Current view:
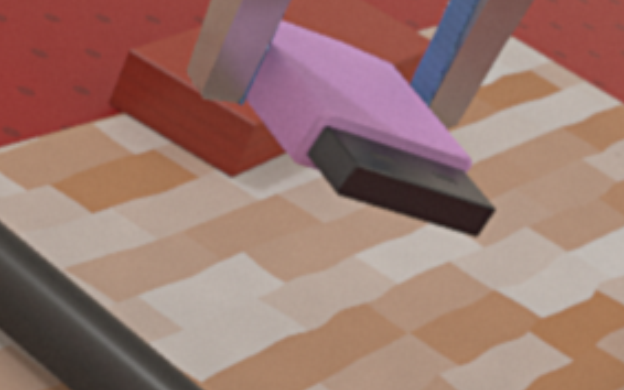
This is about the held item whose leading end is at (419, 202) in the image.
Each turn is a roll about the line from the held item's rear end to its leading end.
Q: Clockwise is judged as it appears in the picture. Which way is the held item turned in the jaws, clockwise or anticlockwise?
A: Clockwise
